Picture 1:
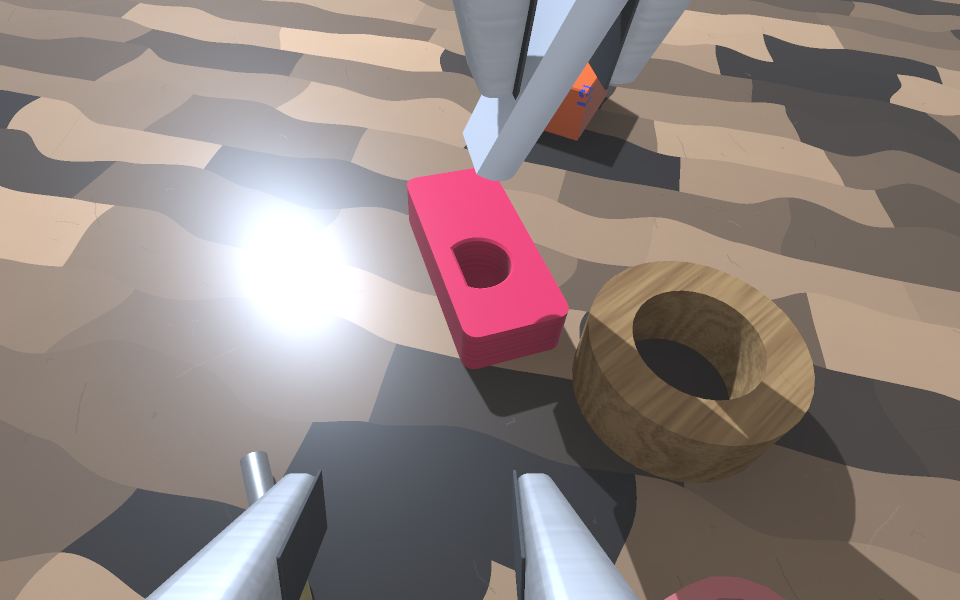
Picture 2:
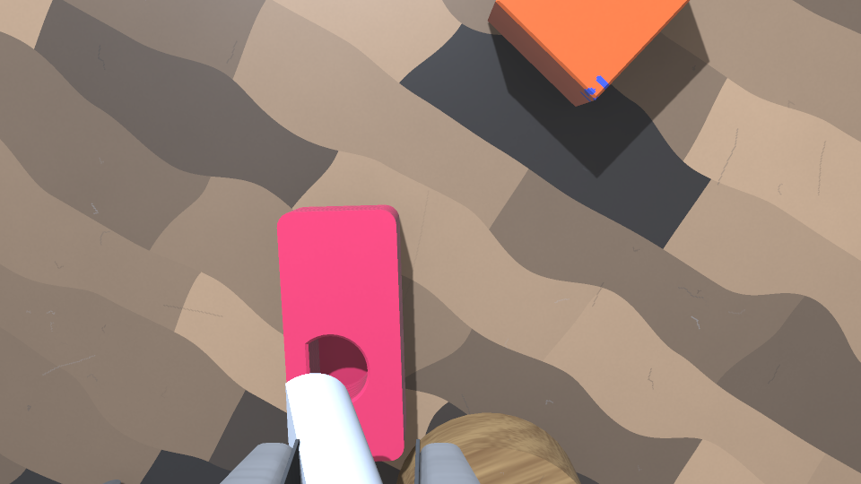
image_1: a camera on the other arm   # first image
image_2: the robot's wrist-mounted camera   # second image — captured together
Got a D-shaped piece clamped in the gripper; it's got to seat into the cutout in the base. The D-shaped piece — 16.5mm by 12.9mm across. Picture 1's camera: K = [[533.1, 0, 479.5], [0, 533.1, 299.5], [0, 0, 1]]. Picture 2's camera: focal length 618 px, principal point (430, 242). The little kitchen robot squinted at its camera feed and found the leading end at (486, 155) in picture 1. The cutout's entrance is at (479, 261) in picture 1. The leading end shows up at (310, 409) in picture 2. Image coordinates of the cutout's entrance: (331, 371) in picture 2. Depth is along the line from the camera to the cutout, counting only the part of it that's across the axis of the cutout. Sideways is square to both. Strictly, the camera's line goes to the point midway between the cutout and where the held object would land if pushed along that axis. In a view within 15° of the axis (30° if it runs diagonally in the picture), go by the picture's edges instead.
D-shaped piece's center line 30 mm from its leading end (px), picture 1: (549, 45)
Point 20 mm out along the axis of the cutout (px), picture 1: (483, 208)
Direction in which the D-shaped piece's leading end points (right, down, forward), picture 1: [-0.41, 0.52, 0.75]
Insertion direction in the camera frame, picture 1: [-0.05, 0.63, 0.77]
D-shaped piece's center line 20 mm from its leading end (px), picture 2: (326, 472)
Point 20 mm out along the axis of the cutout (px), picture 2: (316, 402)
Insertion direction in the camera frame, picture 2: [0.00, -0.14, 0.99]
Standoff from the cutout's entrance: 32.9 mm
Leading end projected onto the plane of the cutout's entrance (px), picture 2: (335, 356)
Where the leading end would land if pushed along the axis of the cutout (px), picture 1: (479, 251)
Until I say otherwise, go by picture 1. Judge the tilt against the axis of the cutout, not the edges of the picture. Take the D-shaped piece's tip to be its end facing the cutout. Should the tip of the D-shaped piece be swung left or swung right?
It should be swung right.
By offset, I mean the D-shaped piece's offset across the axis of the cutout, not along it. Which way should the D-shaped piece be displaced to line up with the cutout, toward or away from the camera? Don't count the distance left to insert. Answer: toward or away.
toward
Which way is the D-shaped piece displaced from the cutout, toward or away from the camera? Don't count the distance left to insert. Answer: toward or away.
away
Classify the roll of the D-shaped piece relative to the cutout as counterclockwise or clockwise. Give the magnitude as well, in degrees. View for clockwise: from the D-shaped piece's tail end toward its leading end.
Clockwise, 2°
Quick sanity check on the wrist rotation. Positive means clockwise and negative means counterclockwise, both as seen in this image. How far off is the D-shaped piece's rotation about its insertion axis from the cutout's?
2°
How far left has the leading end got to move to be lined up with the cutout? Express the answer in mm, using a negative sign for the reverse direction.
-0.2
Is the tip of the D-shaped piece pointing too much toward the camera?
No
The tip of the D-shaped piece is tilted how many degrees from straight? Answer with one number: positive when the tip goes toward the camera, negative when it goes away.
-3°
